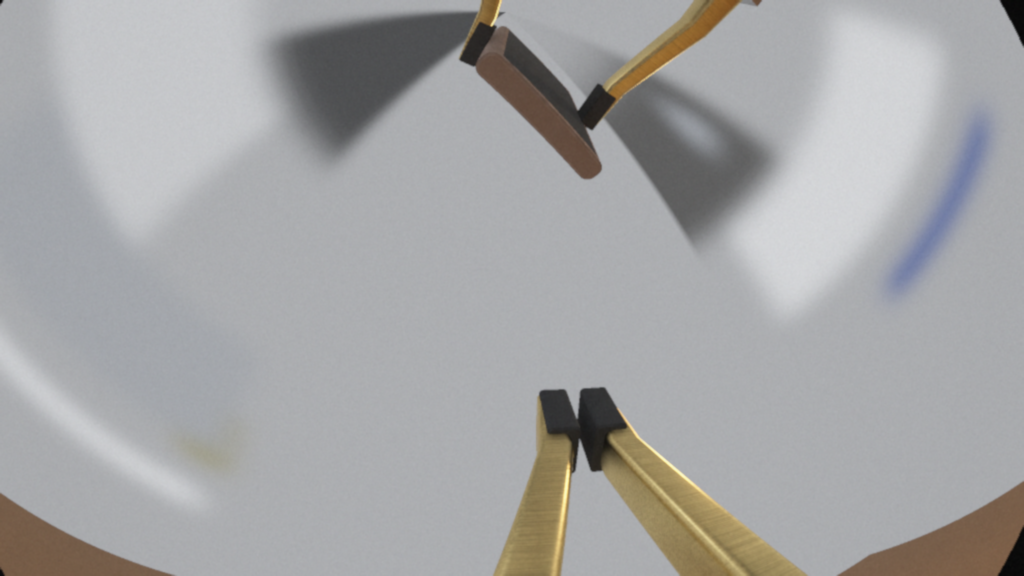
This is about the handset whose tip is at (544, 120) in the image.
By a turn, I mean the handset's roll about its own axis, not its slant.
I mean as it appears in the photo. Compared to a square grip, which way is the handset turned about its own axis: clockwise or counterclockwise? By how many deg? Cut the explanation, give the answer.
clockwise, 18 degrees
